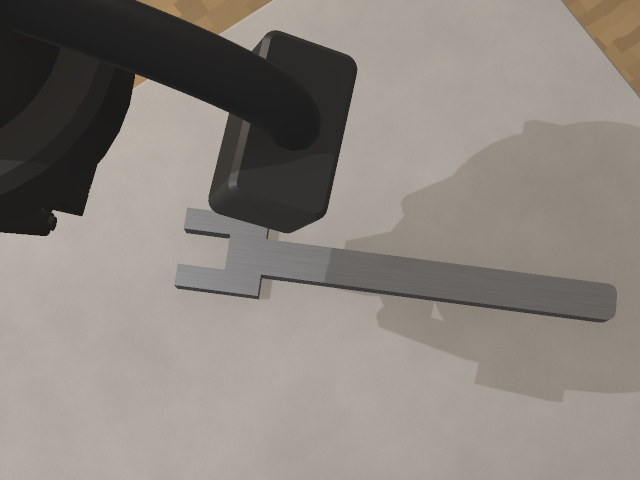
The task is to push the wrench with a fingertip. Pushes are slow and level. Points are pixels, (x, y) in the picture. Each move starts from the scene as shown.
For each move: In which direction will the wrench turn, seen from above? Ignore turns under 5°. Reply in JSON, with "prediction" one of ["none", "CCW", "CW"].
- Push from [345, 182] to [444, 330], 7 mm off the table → {"prediction": "CW"}
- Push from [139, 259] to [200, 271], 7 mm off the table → {"prediction": "none"}
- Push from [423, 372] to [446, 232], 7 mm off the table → {"prediction": "CCW"}
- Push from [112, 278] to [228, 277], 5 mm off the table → {"prediction": "none"}
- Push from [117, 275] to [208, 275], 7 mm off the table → {"prediction": "none"}
